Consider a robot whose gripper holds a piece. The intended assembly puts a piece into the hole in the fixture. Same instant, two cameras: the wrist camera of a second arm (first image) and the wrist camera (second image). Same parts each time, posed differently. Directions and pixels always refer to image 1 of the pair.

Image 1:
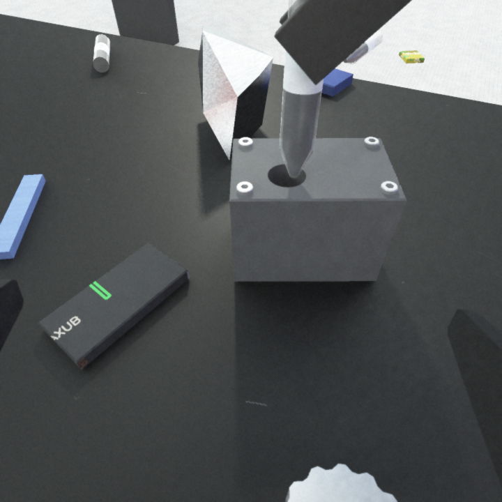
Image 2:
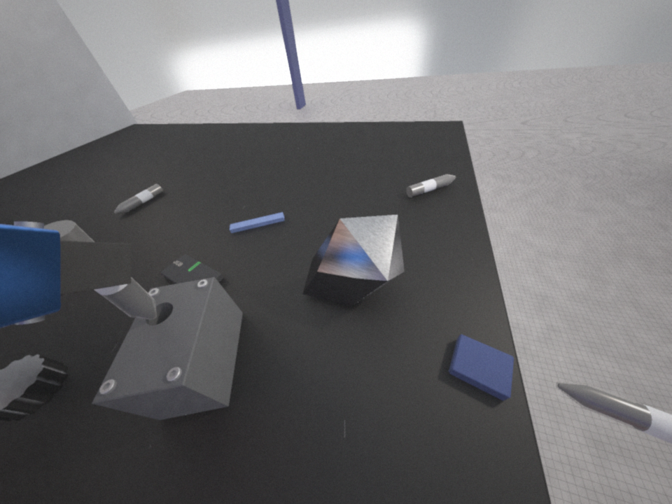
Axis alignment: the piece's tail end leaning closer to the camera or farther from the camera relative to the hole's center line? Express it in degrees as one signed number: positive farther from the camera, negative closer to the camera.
+6
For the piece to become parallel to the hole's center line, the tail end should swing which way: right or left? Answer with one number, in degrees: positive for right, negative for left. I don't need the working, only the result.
0
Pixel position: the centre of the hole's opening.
(286, 175)
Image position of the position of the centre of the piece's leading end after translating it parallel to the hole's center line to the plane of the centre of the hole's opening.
(293, 178)
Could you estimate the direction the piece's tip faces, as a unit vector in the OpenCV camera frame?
[-0.01, 0.75, 0.66]

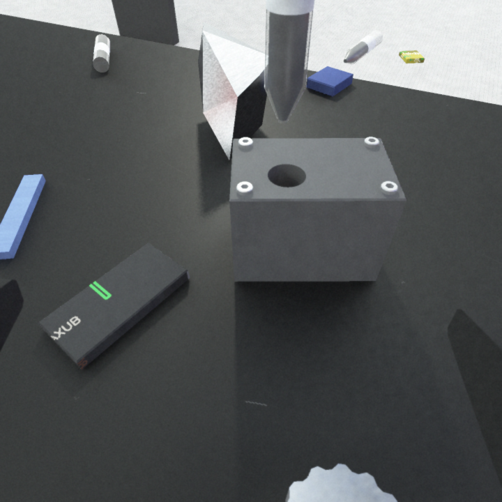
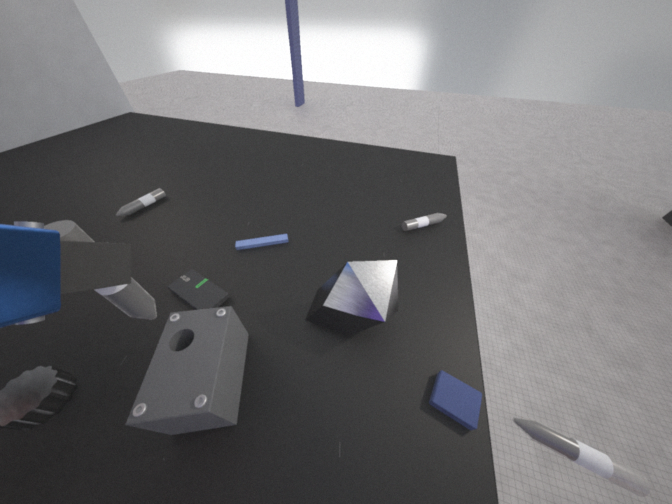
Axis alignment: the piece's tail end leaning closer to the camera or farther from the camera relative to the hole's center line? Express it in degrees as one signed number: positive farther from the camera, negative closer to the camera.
0
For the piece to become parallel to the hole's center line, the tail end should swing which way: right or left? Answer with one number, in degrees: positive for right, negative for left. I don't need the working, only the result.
0
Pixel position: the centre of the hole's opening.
(286, 175)
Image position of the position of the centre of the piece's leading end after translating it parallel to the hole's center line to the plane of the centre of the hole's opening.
(279, 183)
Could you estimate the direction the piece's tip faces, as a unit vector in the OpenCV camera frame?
[0.01, 0.67, 0.74]
